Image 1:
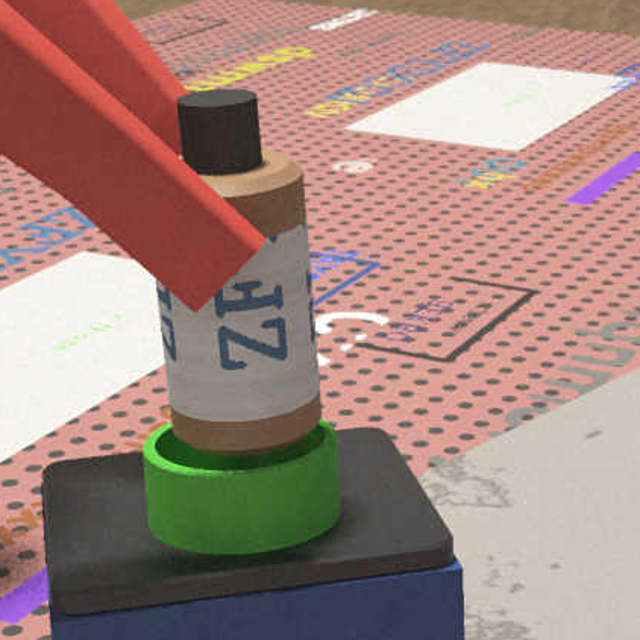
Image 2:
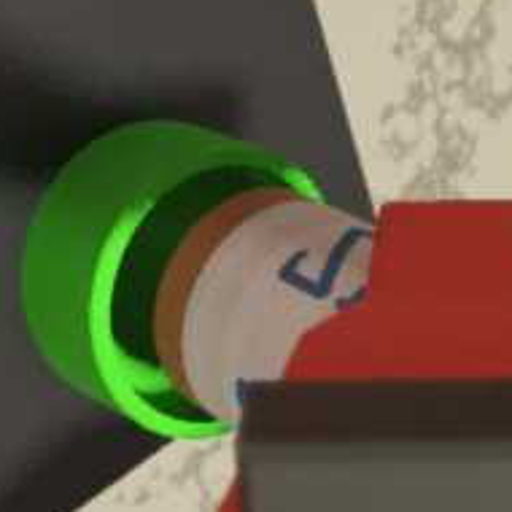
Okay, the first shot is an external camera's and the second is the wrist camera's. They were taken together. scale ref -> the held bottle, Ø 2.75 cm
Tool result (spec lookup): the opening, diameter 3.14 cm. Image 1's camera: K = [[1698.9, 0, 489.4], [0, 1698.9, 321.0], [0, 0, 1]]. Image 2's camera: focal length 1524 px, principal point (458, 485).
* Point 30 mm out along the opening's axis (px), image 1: (230, 282)
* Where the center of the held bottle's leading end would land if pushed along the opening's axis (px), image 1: (248, 438)
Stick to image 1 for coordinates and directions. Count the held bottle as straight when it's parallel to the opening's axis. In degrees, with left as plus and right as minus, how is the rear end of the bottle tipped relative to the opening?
+1.8°
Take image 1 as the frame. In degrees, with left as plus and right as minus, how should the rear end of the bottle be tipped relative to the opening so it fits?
-1.8°
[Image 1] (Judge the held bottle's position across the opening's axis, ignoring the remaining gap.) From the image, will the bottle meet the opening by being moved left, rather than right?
Yes
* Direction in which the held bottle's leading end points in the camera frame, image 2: [-0.68, -0.40, 0.61]
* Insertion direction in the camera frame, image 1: [0.02, 0.96, 0.29]
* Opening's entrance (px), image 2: (224, 297)
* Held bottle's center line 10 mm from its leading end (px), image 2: (296, 325)
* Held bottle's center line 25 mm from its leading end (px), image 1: (236, 301)
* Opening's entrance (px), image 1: (240, 439)
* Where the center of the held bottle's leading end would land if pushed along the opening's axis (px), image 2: (234, 292)
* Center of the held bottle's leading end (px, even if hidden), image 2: (244, 296)
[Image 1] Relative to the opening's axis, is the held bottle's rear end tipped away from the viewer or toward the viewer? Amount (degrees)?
Toward, 3.3°
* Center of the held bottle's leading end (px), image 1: (248, 429)
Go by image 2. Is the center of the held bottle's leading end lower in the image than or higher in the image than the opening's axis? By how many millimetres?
Higher, 1 mm
